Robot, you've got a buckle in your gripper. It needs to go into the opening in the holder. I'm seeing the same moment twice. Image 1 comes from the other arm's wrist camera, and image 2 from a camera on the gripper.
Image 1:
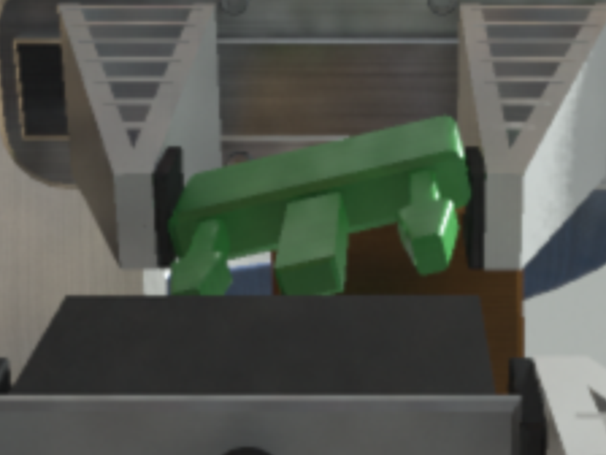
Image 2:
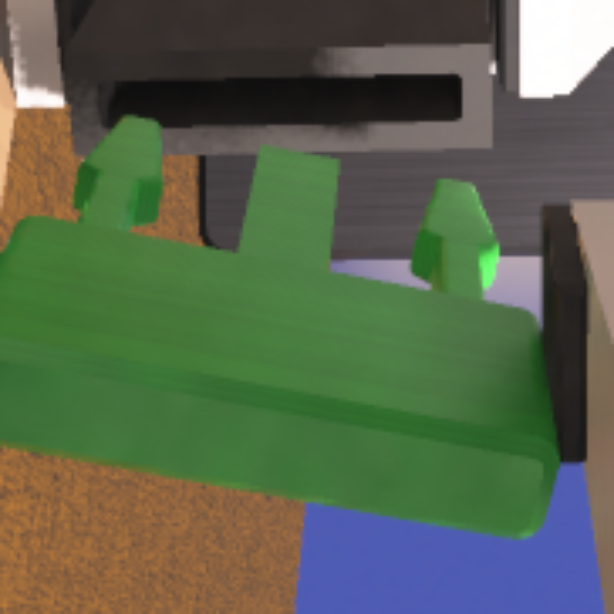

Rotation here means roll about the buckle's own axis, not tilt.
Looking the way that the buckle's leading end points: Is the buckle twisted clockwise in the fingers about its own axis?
yes
